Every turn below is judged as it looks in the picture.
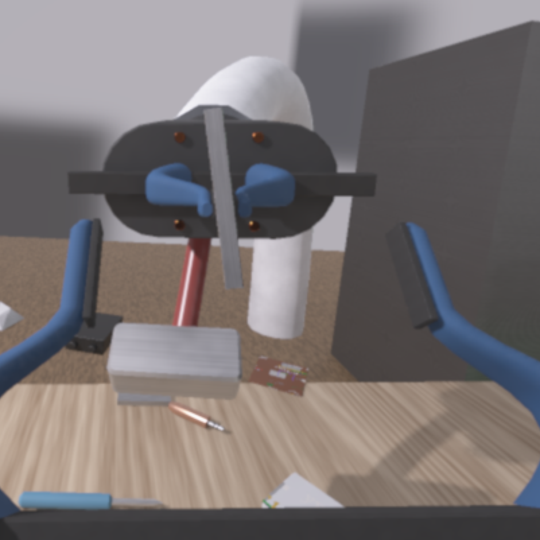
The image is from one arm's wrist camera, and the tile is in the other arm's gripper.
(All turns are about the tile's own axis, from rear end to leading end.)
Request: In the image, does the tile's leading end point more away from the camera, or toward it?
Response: toward

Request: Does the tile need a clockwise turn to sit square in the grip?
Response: yes
